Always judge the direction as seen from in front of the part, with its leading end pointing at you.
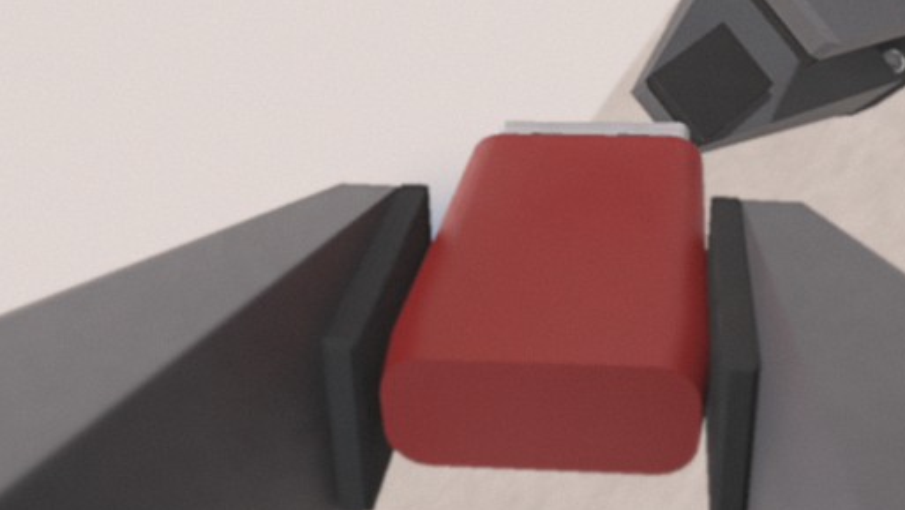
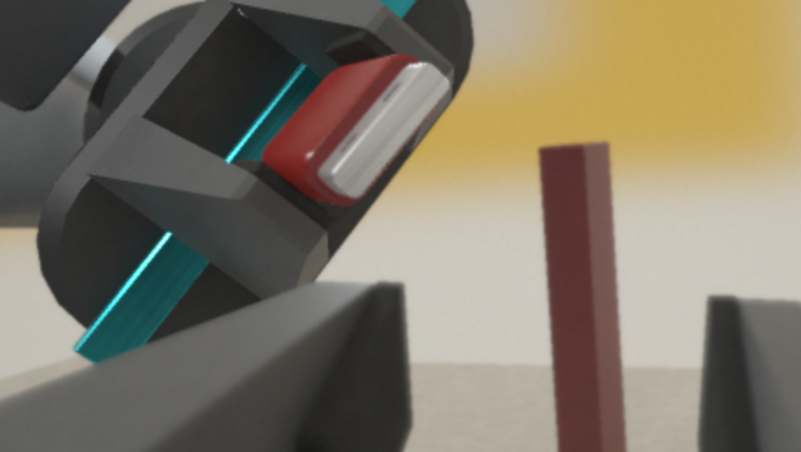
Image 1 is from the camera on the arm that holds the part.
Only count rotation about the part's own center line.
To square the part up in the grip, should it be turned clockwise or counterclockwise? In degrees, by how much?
2° counterclockwise
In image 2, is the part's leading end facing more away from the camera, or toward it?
Toward
